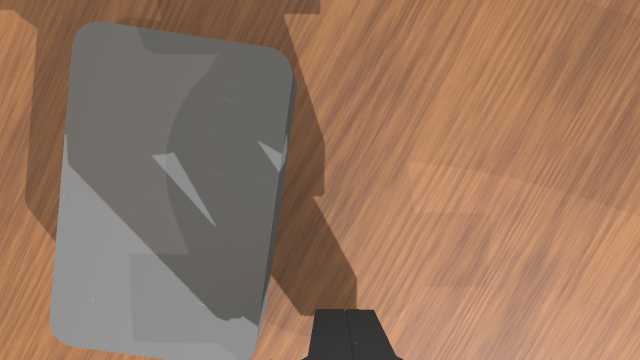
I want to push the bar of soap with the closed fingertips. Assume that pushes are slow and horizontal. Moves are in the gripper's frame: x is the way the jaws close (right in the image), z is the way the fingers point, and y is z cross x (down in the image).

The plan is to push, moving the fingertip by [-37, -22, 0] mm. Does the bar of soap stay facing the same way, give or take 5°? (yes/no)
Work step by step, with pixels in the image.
The push goes from [344, 329] to [233, 264].
In the image, it goes mostly left.
The center of mass is at [182, 195]. Projected to the push's height, it's at [188, 192].
The push's line passes below the center of mass.
Pushing left, below the center of mass, turns it clockwise.
Answer: no
